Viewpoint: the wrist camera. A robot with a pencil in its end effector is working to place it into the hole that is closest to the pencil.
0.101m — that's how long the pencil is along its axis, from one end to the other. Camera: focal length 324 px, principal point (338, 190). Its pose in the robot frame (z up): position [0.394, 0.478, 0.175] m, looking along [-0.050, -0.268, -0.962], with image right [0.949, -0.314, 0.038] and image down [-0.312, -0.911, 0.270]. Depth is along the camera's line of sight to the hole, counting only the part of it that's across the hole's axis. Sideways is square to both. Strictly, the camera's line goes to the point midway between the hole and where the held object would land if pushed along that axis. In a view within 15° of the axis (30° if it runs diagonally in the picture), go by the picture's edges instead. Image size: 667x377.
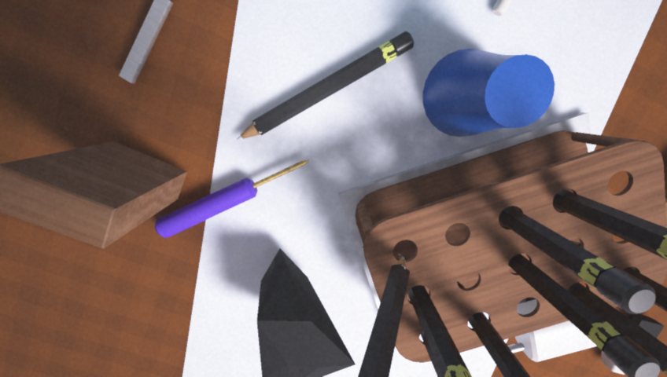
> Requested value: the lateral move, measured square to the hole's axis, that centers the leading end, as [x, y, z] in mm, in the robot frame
[1.8, 2.6, 0.0]

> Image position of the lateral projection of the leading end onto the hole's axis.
(405, 251)

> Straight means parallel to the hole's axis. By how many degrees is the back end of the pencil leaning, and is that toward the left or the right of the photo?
19°, toward the left.

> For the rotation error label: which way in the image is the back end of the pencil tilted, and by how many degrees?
Left, 19°

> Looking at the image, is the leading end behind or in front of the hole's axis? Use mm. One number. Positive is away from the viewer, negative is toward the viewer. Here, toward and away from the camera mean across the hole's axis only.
2

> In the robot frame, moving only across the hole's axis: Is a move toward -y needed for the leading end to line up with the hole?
no

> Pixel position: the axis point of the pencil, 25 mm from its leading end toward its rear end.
(394, 291)

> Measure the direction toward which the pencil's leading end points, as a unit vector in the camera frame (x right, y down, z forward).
[0.31, -0.31, 0.90]

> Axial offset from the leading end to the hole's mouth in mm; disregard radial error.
0 mm

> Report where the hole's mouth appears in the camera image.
(405, 251)

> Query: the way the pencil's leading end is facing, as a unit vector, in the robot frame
[0.34, -0.06, -0.94]

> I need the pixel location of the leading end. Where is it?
(403, 257)

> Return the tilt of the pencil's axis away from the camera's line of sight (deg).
30

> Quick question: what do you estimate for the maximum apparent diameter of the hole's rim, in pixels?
25

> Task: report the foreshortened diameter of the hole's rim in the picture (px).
22

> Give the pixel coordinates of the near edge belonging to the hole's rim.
(400, 241)

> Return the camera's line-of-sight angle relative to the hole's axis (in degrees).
30

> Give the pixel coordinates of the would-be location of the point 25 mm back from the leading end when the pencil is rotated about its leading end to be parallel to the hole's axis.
(419, 290)

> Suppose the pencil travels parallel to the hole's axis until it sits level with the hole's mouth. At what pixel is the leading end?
(403, 257)

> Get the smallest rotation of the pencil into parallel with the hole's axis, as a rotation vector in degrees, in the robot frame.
[3, 20, 0]
